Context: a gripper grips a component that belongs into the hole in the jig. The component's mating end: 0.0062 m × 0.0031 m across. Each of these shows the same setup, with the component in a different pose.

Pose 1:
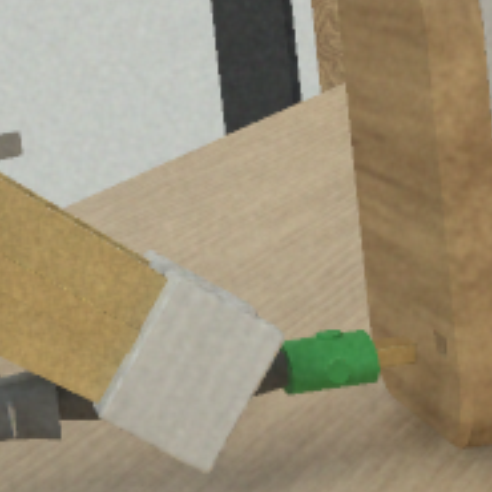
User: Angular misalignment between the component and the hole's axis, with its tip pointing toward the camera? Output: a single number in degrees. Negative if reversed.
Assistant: 0
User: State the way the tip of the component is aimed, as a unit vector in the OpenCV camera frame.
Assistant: [0.98, -0.13, 0.15]

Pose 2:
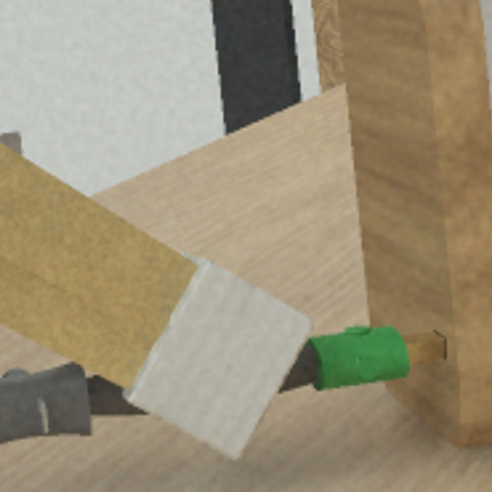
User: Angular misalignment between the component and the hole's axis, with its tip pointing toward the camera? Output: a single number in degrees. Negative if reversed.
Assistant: 0
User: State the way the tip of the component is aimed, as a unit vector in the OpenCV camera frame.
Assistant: [0.98, -0.13, 0.16]

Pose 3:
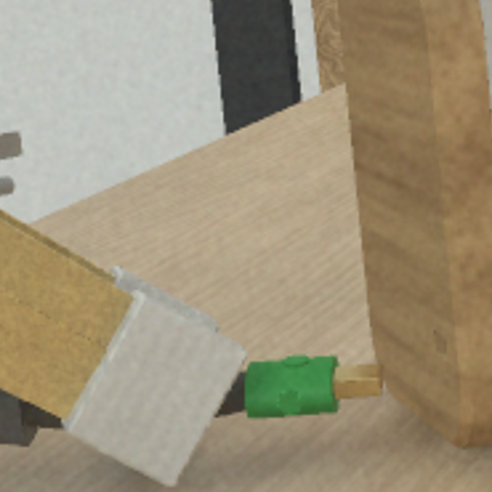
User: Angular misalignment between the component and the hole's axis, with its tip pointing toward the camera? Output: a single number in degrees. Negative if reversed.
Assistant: 18
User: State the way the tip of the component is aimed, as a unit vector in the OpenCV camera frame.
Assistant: [0.98, -0.09, -0.16]

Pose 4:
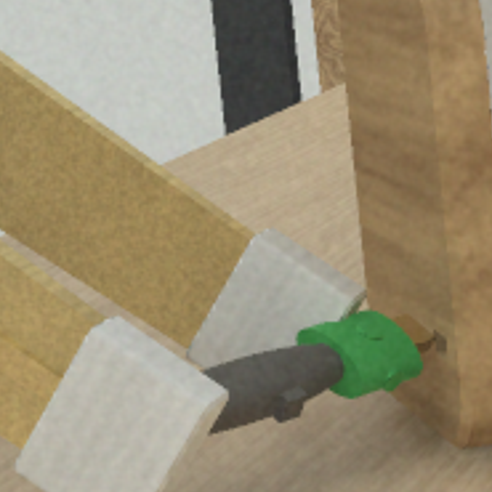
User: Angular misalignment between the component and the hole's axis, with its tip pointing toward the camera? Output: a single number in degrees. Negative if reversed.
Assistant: -32
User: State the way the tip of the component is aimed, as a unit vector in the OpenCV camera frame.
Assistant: [0.74, -0.18, 0.65]

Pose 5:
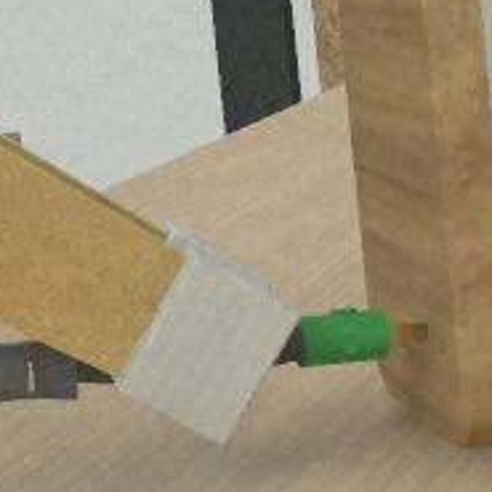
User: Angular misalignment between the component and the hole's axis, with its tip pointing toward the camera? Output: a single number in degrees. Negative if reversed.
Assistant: 1
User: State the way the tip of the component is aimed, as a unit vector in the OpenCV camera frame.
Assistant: [0.99, -0.09, 0.13]

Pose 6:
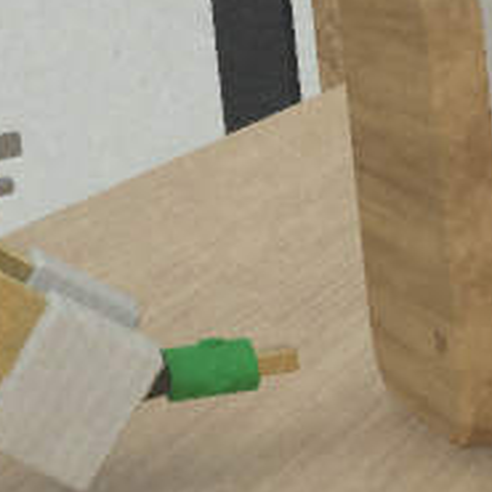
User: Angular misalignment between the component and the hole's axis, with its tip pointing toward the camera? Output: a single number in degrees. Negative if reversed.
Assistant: 0
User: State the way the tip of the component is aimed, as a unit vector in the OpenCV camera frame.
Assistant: [0.98, -0.13, 0.15]
